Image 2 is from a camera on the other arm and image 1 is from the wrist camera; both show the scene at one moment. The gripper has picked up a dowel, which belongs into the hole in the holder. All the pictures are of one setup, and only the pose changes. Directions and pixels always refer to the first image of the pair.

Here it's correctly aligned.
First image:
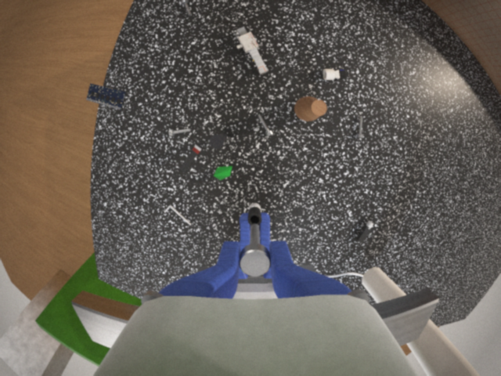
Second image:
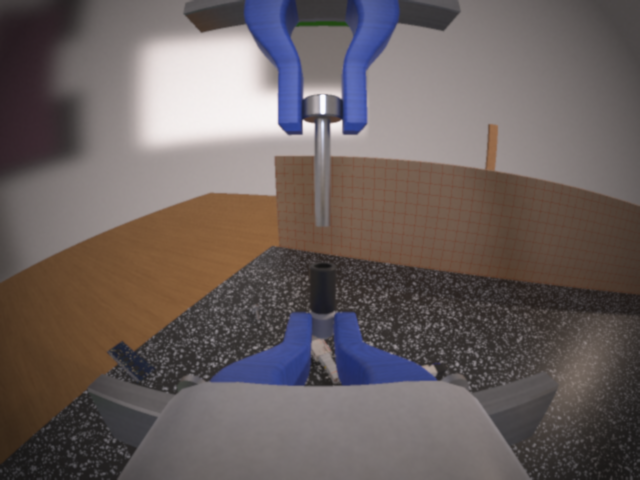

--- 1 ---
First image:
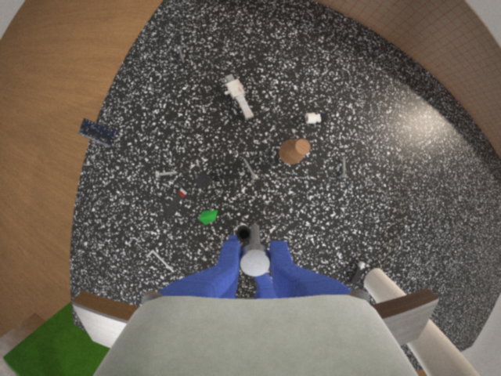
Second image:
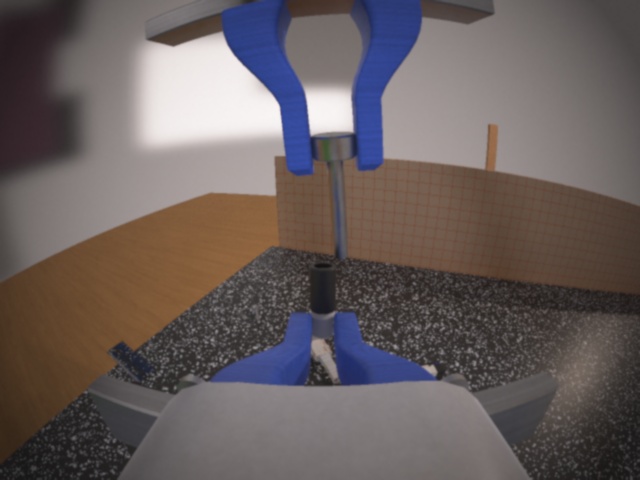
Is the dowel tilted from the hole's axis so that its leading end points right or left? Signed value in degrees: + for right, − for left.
+4

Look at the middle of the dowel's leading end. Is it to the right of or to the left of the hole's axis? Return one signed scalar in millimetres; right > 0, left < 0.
+5.3

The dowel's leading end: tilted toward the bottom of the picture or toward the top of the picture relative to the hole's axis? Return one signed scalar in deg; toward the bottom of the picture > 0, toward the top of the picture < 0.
-17

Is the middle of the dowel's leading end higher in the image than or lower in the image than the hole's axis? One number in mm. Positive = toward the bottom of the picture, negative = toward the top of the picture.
-3.5

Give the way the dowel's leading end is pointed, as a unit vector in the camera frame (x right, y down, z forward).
[0.02, -0.18, 0.98]
